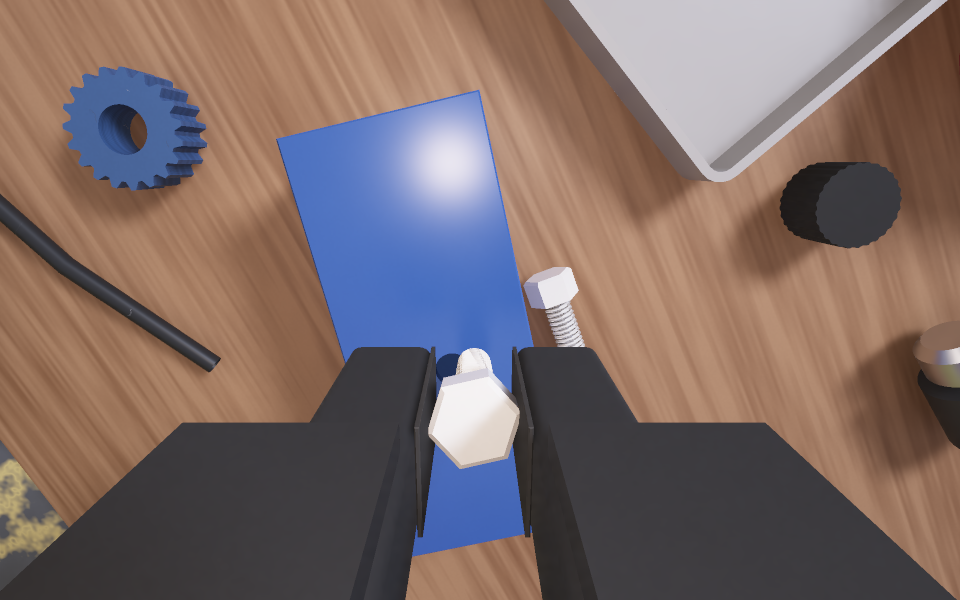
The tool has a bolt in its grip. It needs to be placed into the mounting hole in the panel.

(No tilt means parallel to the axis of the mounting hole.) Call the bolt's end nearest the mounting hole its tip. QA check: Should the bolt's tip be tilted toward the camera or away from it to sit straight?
The tip should be tilted 11° toward the camera.
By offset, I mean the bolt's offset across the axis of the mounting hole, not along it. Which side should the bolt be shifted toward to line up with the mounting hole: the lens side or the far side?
the far side
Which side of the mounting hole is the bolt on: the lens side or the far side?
the lens side
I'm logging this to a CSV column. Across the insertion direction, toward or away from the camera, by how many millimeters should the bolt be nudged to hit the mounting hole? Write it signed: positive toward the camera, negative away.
-4
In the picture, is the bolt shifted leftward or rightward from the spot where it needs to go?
It's shifted rightward.
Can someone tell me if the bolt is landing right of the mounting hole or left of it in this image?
It's landing right of it.
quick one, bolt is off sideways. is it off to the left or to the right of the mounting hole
to the right
